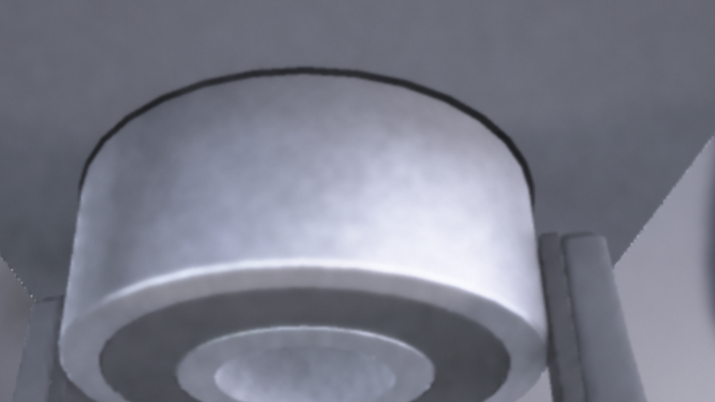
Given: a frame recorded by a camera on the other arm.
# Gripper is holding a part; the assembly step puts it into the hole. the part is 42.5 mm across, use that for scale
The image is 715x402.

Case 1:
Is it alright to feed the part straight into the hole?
Yes. It's lined up and straight, so guide it straight in.
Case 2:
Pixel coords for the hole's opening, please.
(307, 230)
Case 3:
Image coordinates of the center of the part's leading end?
(305, 234)
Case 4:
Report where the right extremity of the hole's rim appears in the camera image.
(526, 231)
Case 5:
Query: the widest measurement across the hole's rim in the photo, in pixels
454 px
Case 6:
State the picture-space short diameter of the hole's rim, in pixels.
256 px
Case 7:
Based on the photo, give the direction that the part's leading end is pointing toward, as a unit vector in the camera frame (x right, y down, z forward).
[0.00, -0.92, 0.40]
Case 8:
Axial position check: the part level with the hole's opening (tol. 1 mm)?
Yes
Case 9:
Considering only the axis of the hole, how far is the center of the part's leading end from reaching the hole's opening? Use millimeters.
0.2 mm
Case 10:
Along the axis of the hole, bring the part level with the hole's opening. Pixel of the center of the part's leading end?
(305, 232)
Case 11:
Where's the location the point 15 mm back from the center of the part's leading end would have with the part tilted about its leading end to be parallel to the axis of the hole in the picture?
(305, 376)
